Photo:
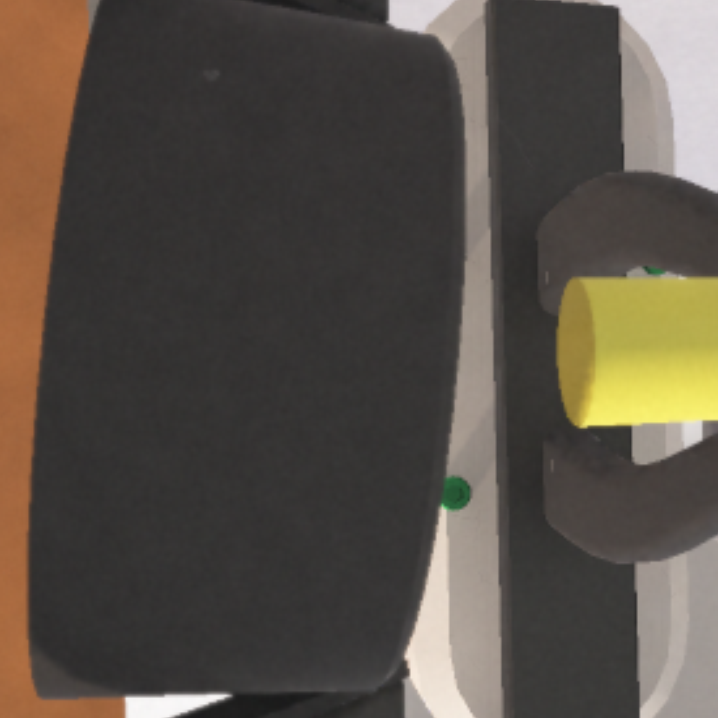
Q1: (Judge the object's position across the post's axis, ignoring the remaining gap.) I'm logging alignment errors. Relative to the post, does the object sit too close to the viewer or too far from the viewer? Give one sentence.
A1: It sits too far from the viewer.
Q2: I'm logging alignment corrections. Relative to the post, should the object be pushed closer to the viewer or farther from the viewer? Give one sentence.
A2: It should be pushed closer to the viewer.
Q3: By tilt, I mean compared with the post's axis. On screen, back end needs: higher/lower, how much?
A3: Lower, 6°
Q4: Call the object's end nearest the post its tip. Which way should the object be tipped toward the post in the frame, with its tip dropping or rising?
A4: rising
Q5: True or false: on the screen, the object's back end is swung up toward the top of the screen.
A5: True
